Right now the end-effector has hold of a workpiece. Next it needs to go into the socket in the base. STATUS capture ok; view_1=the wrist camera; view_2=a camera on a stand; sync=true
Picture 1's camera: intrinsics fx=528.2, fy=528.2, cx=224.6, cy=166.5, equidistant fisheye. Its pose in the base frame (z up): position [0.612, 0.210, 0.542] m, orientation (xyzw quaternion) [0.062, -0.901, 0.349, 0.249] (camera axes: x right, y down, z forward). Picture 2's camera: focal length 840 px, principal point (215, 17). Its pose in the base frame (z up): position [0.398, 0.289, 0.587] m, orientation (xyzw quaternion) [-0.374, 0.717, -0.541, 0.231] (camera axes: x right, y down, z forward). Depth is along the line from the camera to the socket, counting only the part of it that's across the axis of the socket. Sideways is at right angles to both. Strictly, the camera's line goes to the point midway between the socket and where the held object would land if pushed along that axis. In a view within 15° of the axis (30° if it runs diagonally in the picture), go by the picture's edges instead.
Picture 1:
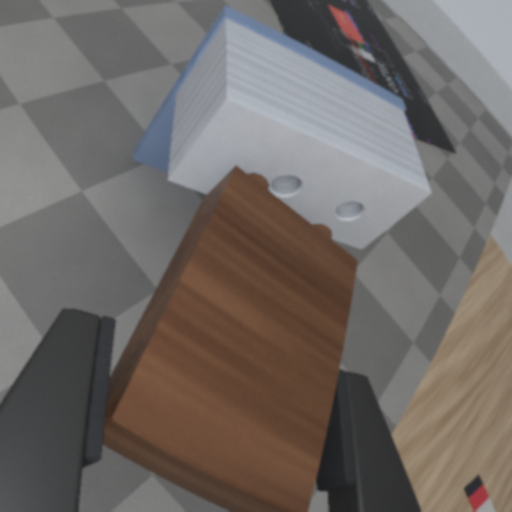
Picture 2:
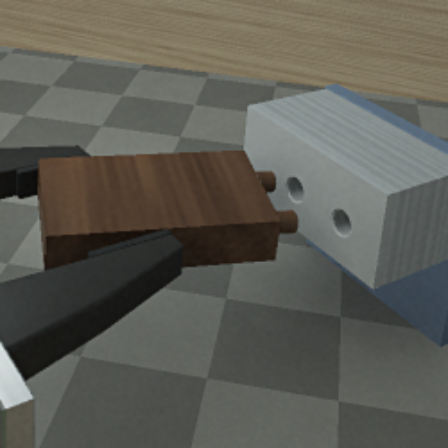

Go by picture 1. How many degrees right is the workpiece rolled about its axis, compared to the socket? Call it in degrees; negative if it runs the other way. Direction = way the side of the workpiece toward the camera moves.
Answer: 4

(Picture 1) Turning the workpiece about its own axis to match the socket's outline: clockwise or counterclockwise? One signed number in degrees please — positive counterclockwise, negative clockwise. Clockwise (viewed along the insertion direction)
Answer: 4

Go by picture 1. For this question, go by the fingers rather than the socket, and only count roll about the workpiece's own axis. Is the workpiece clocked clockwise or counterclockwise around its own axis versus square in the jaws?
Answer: Clockwise

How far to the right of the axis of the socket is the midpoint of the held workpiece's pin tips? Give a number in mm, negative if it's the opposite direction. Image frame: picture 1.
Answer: -7

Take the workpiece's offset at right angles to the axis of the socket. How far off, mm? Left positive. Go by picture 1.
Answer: 7 mm

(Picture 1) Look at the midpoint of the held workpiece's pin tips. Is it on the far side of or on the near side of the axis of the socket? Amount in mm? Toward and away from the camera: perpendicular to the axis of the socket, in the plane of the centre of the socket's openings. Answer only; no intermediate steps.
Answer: Near side, 4 mm

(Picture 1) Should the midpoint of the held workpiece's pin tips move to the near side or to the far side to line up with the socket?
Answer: Far side

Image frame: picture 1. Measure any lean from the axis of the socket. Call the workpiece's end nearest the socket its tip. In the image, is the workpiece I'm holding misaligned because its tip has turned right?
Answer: Yes

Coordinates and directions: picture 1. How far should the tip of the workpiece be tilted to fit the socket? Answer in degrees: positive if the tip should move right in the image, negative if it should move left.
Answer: -15°

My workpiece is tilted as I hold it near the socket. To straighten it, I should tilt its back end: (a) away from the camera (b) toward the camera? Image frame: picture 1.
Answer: a
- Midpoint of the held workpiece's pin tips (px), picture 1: (288, 207)
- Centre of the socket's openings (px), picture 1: (319, 199)
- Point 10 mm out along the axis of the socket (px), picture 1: (323, 232)
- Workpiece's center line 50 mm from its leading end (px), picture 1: (227, 390)
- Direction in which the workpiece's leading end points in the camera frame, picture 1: [0.29, -0.56, 0.77]
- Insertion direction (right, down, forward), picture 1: [0.00, -0.73, 0.69]
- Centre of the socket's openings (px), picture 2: (317, 205)
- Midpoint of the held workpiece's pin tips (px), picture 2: (284, 200)
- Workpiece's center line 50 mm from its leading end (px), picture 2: (107, 210)
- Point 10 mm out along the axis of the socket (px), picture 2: (289, 214)
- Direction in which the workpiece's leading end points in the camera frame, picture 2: [0.97, 0.00, 0.26]
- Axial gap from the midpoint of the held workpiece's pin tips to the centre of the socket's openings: 5 mm
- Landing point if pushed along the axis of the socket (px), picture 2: (297, 196)
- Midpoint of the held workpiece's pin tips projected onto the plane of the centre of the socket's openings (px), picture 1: (287, 191)
